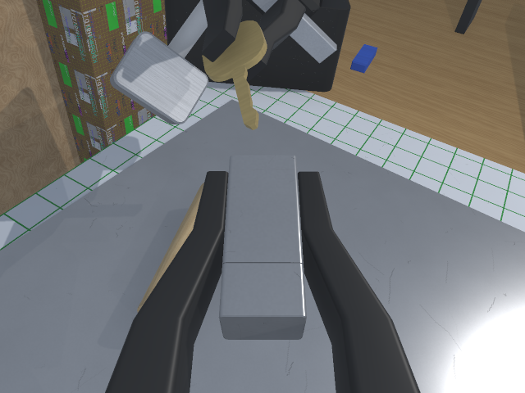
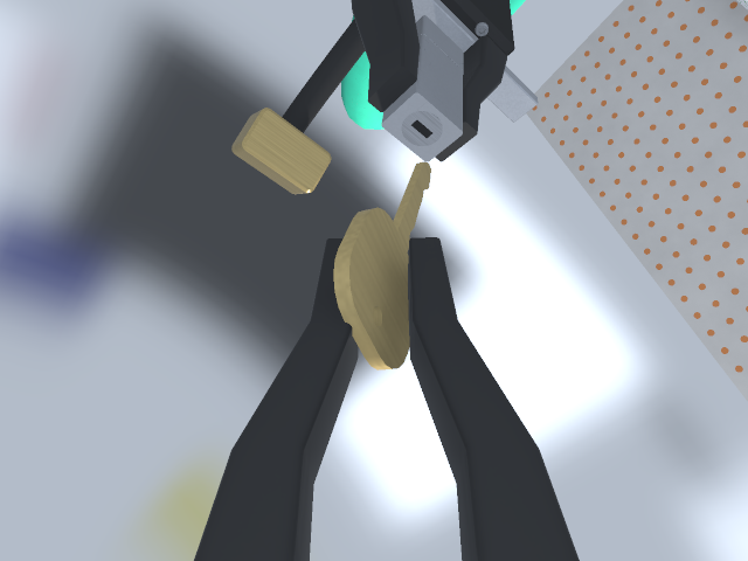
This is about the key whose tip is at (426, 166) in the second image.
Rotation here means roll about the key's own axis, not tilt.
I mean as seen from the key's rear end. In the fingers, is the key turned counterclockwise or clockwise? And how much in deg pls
22 degrees counterclockwise

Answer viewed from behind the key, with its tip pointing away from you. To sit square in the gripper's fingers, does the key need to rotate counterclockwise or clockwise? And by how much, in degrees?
22 degrees clockwise

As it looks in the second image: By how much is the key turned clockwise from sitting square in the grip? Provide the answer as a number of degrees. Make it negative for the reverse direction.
-22

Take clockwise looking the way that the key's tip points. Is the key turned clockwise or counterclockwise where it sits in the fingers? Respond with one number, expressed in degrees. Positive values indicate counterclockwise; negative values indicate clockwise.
22
